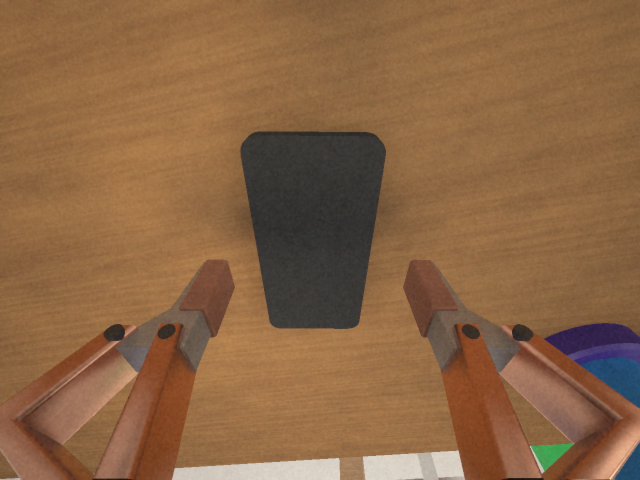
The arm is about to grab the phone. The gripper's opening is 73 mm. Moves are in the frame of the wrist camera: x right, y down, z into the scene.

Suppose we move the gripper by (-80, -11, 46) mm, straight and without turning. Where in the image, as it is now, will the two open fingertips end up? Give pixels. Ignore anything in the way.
(127, 246) and (248, 246)

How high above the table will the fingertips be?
0 mm

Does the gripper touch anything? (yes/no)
yes

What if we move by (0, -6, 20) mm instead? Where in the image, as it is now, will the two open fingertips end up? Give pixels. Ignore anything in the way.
(246, 257) and (392, 257)

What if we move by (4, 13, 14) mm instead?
(250, 297) and (403, 297)

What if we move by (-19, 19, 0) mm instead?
(187, 319) and (361, 320)
